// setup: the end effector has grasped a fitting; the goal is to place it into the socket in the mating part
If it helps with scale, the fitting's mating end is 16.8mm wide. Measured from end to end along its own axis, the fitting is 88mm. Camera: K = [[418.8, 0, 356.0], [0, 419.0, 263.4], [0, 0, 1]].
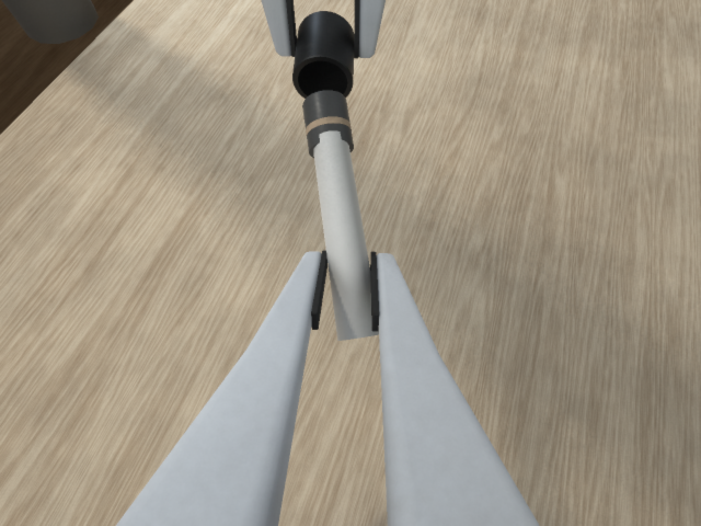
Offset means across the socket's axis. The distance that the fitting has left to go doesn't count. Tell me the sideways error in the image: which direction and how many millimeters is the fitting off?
Right, 1.2 mm
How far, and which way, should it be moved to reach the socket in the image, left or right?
1.2 mm left
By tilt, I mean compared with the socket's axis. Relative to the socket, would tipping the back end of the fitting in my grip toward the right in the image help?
No
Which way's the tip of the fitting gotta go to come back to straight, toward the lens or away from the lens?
Away
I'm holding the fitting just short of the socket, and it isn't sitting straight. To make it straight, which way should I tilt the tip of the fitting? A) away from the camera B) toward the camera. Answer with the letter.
A
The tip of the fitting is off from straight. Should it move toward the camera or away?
away
